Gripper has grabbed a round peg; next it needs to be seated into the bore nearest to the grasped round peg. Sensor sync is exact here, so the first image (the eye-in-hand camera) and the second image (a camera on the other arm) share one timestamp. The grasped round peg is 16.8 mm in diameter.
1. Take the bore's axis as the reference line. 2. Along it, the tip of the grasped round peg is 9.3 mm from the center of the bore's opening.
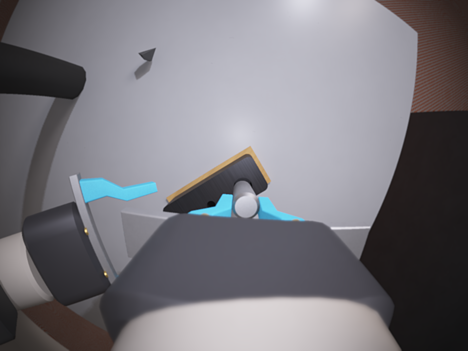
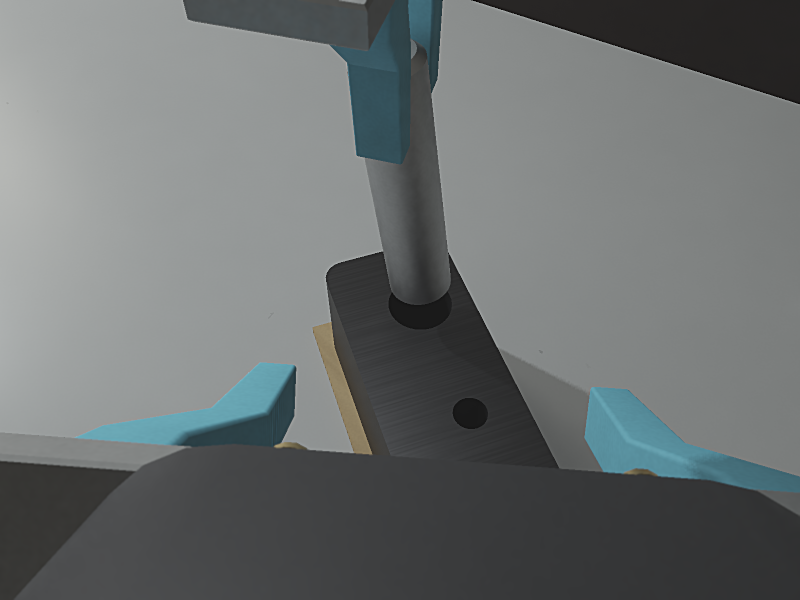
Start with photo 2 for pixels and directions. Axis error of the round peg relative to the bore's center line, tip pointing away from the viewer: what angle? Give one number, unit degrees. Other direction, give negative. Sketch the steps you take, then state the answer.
If it were straight, the round peg would be seen about 38° from end-on
It's seen about 41° from end-on
Its back end leans 41 - 38 = 3° away from the viewer, so its tip points toward the viewer
So: -3

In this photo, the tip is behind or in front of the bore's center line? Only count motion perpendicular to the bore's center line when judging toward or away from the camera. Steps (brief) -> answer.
Photo 2: tip at (421, 285), bore at (420, 303)
Photo 1: tip at (242, 189), bore at (243, 186)
Let g be the gap along the axis, d the offset away from photo 2's camera, and s the offset to the right in photo 2
s ≈ 0.1 mm
In photo 2 it looks 4.9 mm out along the axis: 0.6 g + 0.8 d = 4.9
In photo 1 it looks -0.8 mm across the axis (right is positive): 0.99 d + 0.11 s = -0.8
Solving: g = 9.3 mm, d = -0.8 mm
So: In front

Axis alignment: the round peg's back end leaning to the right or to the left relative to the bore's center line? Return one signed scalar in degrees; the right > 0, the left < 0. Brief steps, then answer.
Tip at (421, 285)
30 mm back along its center line: (408, 206)
If it were straight, that would be at (423, 209)
The difference has a component of 15.2 px to the left
At about 4.08 px/mm, that's 15.2 / 4.08 = 3.7 mm
Its back end leans asin(3.7 / 30) = 7° that way, so its tip points to the right
So: -7
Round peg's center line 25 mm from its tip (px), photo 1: (243, 193)
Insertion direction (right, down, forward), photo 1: [0.03, -0.20, 0.98]
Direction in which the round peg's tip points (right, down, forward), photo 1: [0.01, -0.07, 1.00]
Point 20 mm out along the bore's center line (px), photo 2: (421, 258)
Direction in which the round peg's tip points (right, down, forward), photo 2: [0.12, 0.64, 0.76]
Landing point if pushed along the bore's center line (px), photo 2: (420, 306)
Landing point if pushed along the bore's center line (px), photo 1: (242, 186)

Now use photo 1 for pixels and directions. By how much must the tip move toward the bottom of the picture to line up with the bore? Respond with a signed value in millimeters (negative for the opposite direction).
-0.2
